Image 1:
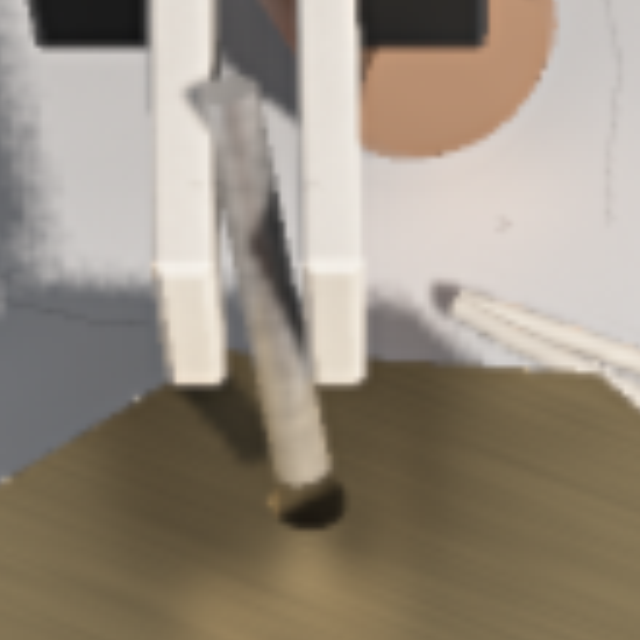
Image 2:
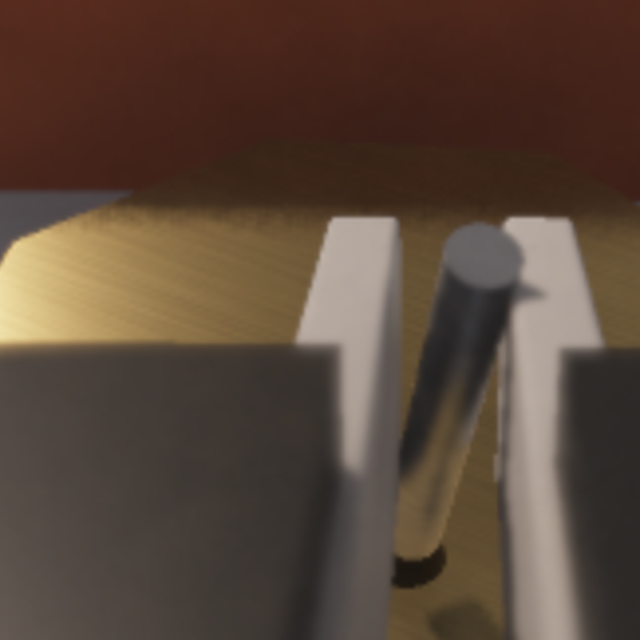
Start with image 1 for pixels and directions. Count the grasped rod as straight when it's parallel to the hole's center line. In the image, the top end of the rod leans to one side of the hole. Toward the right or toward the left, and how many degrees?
Toward the left, 7.4°
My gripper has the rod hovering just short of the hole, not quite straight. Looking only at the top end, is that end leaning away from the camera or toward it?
Away from the camera.
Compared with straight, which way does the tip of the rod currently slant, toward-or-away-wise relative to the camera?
Toward the camera
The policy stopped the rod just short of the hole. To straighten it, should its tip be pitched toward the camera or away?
Its tip should be pitched away from the camera.
